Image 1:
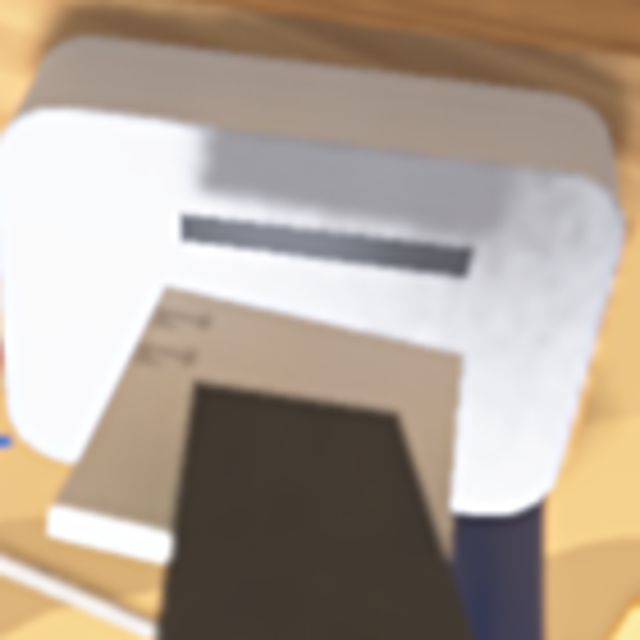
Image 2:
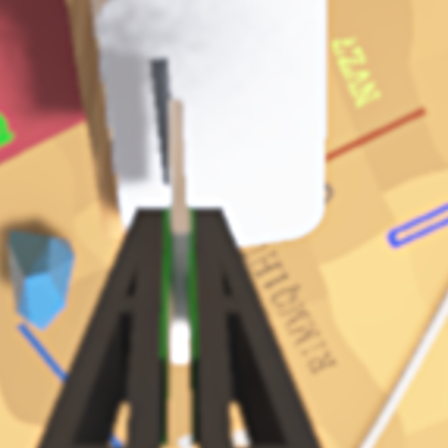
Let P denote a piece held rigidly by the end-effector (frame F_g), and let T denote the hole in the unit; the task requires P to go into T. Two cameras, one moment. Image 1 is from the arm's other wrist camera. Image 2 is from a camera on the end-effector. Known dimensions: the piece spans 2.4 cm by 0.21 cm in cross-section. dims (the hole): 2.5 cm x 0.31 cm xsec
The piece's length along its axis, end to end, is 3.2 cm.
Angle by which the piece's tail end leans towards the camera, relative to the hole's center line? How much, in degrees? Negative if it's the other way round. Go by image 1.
7.5
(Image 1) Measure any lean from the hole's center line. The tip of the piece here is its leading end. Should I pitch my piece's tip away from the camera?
No.
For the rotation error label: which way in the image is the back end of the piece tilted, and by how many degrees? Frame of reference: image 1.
Left, 3.6°
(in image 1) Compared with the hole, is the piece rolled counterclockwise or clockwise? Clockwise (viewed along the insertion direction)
clockwise
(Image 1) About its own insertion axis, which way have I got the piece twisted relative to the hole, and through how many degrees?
Clockwise, through 4.8 degrees.
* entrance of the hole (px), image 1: (324, 245)
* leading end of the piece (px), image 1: (312, 328)
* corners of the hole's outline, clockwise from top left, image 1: (178, 210), (474, 248), (468, 279), (177, 243)
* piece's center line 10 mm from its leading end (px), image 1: (294, 389)
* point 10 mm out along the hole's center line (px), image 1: (315, 311)
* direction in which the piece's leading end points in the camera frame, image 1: [0.14, -0.57, 0.81]
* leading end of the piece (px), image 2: (176, 162)
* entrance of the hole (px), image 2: (165, 124)
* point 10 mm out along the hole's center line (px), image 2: (173, 154)
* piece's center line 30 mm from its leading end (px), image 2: (179, 290)
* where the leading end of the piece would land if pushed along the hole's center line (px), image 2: (165, 125)
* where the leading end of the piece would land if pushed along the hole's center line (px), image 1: (323, 246)
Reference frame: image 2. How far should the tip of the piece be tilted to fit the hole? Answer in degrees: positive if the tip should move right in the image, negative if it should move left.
-8.0°
